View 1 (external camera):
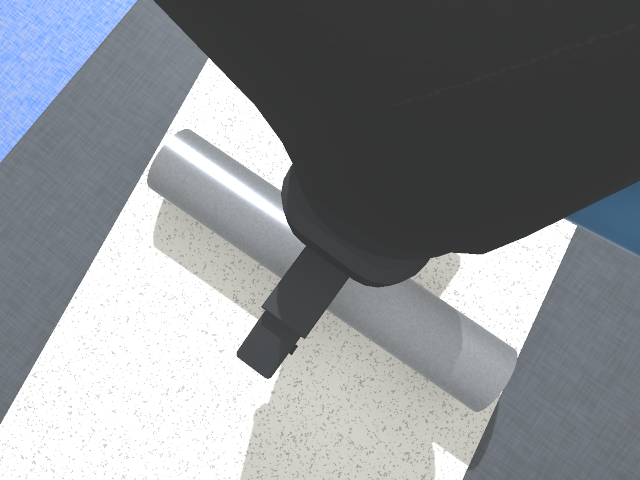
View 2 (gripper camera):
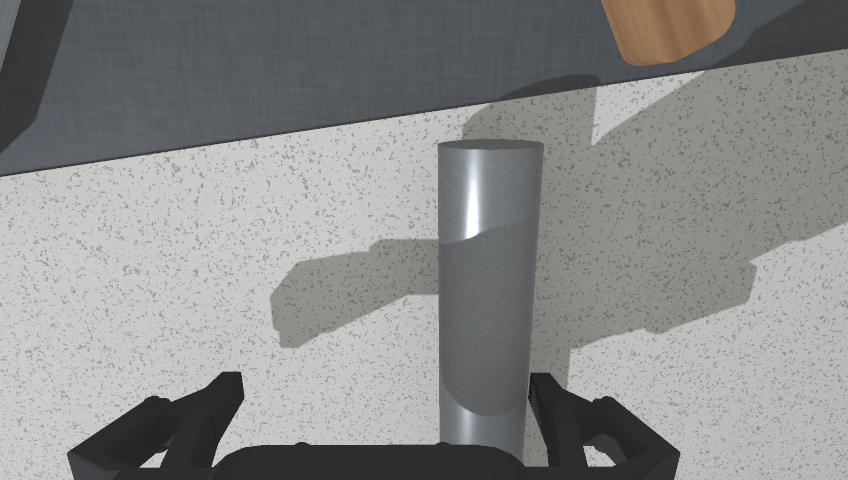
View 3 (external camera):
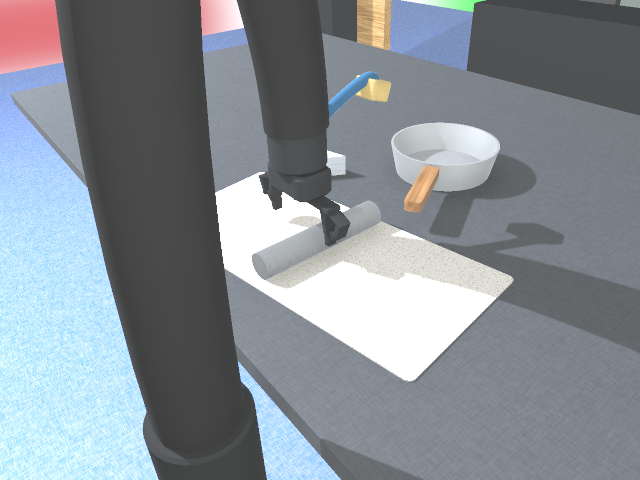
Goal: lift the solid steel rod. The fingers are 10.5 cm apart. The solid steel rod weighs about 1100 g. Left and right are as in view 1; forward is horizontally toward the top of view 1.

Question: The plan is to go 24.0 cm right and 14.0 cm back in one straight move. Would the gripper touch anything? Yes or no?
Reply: Yes
